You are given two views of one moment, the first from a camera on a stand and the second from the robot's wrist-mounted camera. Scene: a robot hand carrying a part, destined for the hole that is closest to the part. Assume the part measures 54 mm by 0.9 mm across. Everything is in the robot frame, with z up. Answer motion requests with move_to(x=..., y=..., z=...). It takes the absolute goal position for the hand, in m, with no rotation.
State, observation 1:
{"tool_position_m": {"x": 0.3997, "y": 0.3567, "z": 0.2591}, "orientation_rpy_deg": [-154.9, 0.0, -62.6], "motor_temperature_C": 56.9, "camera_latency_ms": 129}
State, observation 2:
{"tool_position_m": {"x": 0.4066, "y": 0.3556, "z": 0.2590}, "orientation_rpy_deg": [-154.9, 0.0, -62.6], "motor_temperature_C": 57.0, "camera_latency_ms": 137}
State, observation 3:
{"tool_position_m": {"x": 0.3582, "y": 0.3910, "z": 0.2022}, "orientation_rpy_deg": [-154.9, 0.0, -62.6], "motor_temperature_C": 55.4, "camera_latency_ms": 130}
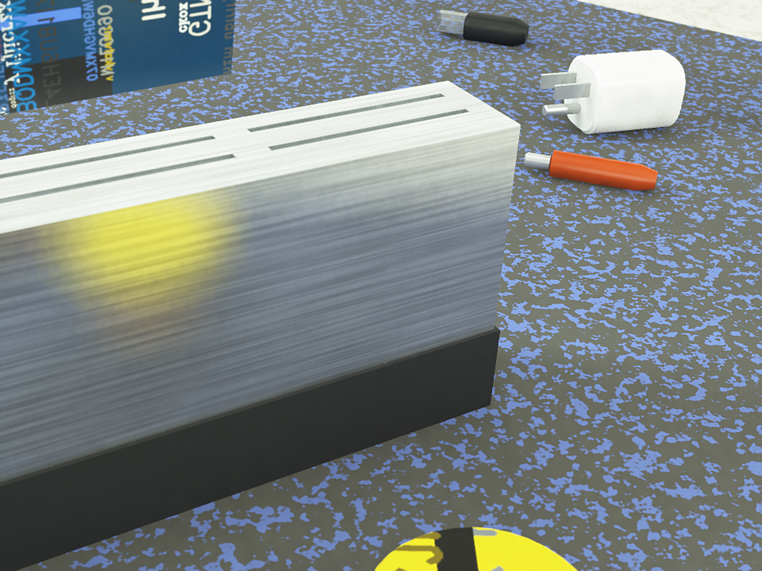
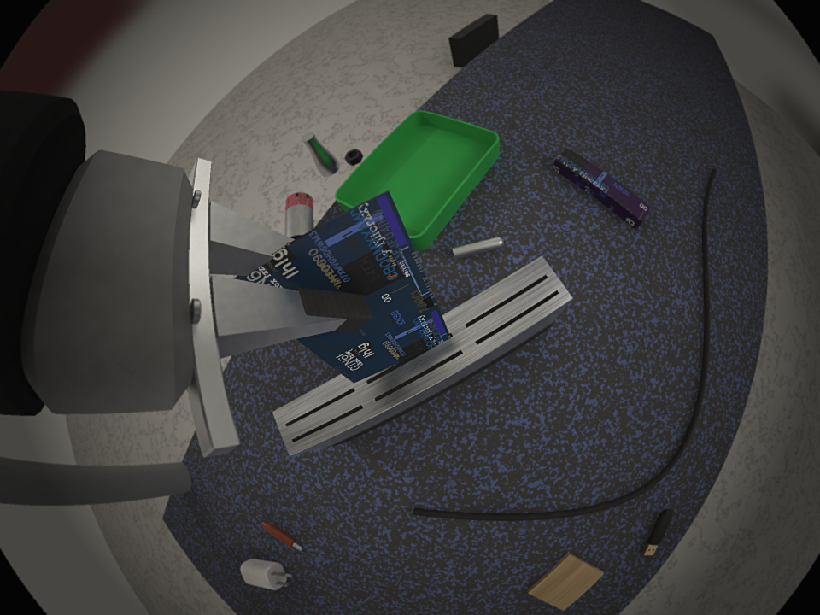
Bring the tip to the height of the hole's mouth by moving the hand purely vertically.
move_to(x=0.3582, y=0.3910, z=0.1844)
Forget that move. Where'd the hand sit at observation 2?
{"x": 0.4066, "y": 0.3556, "z": 0.2590}
